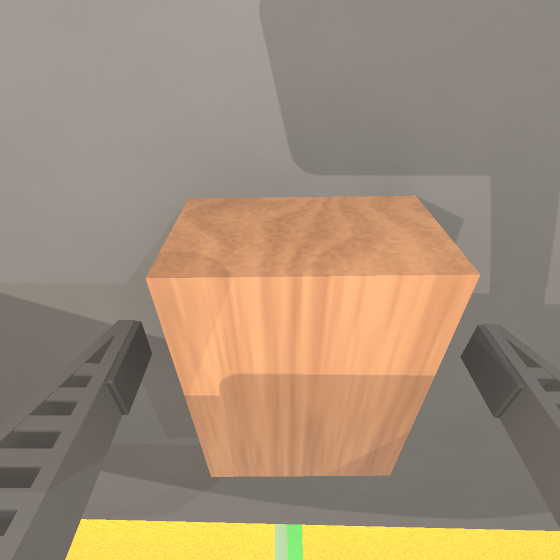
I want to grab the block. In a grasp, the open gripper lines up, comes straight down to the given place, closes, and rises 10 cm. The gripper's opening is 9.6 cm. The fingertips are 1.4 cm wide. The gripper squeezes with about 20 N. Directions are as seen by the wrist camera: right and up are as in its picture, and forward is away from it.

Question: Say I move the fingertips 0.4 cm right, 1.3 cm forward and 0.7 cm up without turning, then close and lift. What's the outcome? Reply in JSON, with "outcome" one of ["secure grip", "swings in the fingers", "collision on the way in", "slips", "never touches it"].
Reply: {"outcome": "secure grip"}

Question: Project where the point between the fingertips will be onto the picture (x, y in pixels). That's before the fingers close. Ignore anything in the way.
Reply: (317, 310)

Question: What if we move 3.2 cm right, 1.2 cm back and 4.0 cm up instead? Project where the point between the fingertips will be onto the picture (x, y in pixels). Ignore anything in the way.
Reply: (432, 195)
